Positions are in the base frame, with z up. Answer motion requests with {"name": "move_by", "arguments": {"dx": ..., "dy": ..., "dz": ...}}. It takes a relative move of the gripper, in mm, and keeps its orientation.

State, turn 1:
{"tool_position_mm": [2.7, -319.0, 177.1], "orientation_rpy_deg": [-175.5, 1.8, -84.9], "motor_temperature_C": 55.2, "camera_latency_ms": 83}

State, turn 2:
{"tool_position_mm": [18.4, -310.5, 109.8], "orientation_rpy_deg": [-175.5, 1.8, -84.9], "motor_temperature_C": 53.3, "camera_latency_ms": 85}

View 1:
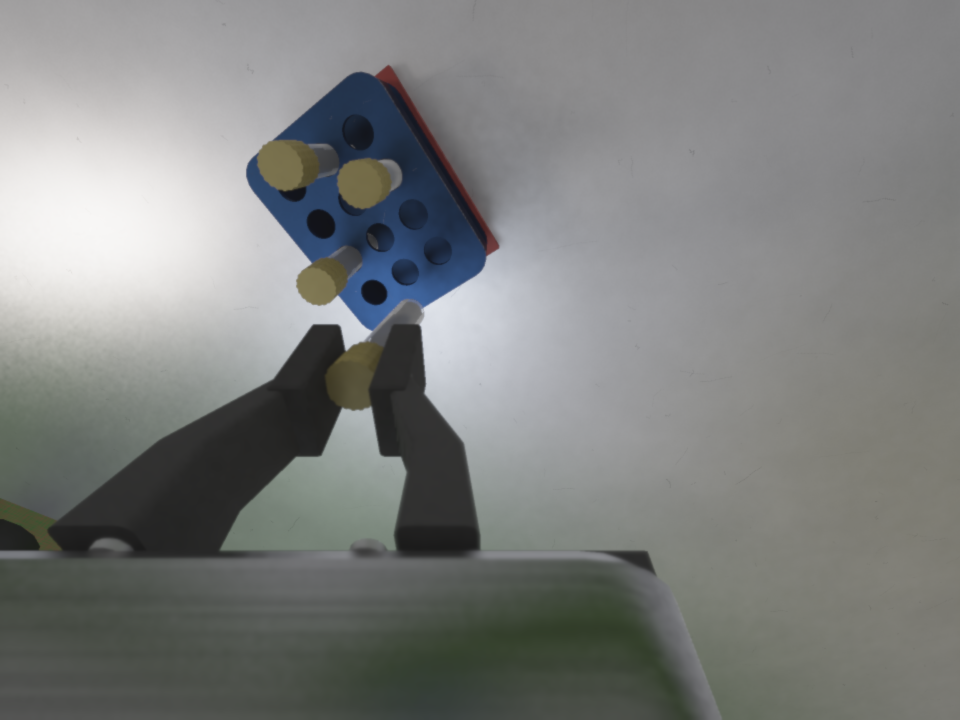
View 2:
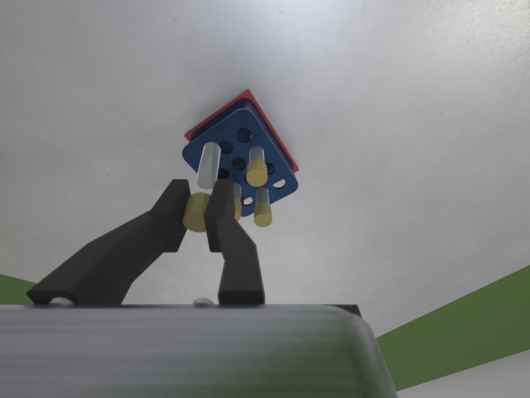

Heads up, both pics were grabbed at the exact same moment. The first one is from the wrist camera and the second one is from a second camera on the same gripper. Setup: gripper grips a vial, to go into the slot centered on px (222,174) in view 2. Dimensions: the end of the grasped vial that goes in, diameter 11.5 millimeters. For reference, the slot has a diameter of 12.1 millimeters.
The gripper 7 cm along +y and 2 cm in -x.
{"name": "move_by", "arguments": {"dx": -20.0, "dy": 70.0, "dz": 0.0}}
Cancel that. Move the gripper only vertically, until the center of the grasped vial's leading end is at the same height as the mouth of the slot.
{"name": "move_by", "arguments": {"dx": 0.0, "dy": 0.0, "dz": -23.0}}
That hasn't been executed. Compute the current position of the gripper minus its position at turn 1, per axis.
[15.7, 8.5, -67.3]
